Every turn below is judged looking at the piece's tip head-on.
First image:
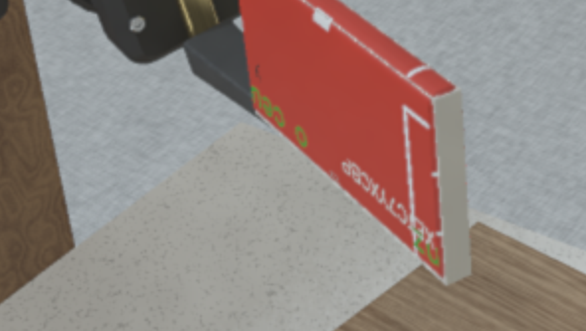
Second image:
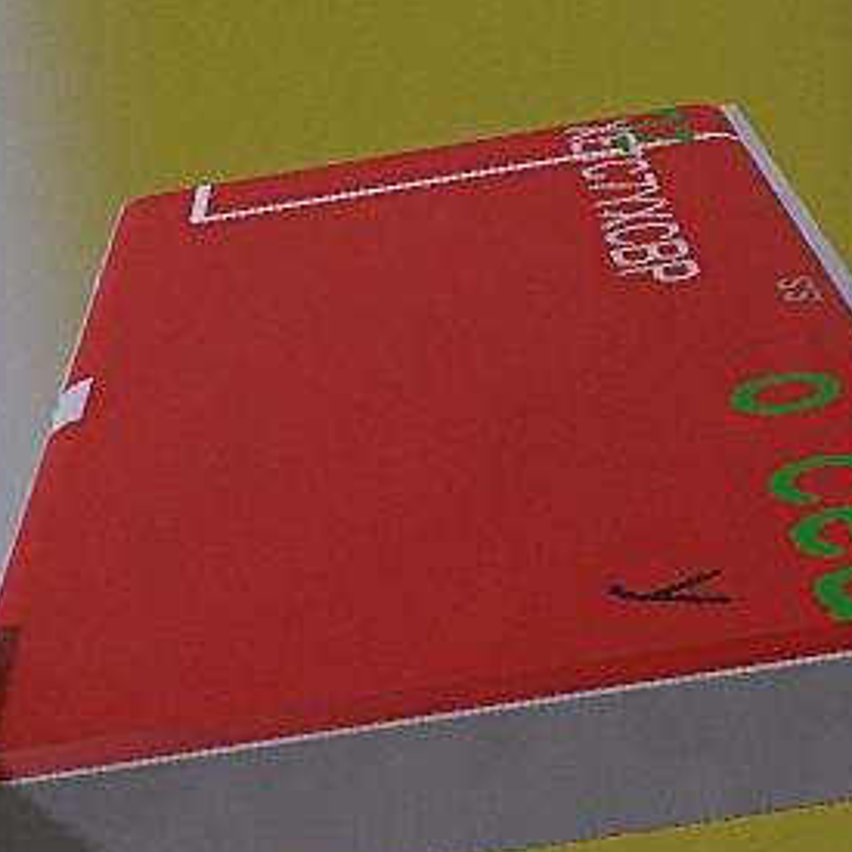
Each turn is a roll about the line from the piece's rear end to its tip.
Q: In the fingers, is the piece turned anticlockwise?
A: no

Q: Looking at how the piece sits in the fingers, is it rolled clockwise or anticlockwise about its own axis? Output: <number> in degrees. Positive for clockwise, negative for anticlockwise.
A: 10
